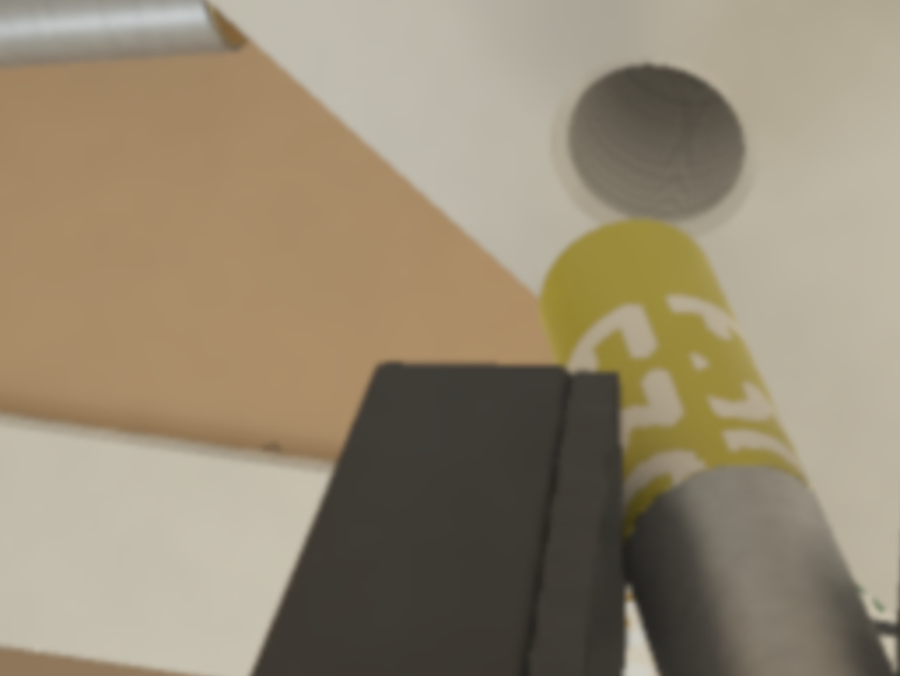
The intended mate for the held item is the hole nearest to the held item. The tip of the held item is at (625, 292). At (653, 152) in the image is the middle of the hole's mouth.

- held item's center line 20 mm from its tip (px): (706, 499)
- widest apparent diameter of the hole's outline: 181 px
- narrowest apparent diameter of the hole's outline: 156 px
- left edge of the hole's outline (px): (566, 126)
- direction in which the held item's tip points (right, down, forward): [-0.26, -0.57, 0.78]
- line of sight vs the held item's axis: 34.9 degrees

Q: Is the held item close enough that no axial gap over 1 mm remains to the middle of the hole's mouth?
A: no
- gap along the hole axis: 12 mm
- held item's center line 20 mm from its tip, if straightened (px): (567, 499)
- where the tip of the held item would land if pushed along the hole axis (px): (654, 193)

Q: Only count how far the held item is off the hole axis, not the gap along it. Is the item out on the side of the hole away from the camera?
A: Yes

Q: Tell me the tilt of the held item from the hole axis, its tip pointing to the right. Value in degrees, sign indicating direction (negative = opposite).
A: -20.2

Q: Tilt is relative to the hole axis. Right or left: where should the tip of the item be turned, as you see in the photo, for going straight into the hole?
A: right
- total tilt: 20.7 degrees
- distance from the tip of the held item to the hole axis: 3 mm
